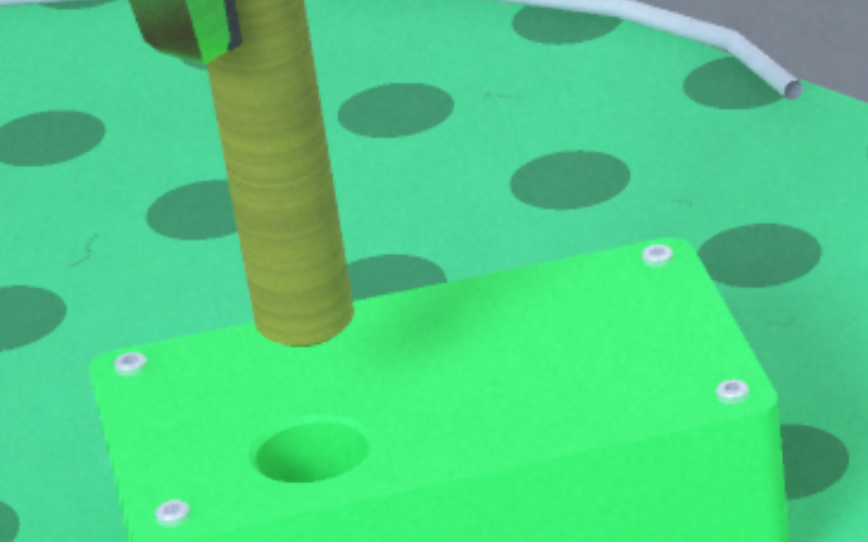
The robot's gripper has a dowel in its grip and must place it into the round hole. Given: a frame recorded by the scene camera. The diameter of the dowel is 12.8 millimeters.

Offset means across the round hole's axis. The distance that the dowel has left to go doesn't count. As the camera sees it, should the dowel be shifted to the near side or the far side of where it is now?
the near side

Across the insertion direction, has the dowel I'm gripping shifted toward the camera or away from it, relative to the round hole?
It has shifted away from the camera.

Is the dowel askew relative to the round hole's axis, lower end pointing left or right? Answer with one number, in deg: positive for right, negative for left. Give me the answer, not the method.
0

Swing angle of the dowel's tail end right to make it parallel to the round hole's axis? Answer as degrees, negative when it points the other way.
0

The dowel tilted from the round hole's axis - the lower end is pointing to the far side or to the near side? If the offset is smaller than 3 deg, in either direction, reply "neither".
far side

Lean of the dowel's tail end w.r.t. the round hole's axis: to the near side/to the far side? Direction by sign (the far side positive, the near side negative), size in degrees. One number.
-6

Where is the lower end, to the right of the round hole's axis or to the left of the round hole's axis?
right

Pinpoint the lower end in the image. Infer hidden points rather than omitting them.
(305, 323)

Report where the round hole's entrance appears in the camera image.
(311, 448)

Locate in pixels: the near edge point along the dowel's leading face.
(310, 346)

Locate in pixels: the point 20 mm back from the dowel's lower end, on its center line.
(283, 196)

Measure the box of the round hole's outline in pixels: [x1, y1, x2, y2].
[254, 417, 367, 479]

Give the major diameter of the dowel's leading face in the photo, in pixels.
79

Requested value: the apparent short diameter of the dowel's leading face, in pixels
47

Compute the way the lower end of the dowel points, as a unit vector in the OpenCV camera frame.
[0.00, 0.73, 0.68]

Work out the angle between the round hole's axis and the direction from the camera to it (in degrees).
57

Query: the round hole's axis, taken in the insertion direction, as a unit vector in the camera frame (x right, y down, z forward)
[0.03, 0.80, 0.60]

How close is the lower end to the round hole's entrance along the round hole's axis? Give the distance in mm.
15.0 mm

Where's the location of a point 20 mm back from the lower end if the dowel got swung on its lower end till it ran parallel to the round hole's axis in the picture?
(280, 187)

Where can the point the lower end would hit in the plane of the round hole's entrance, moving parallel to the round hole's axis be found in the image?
(323, 420)
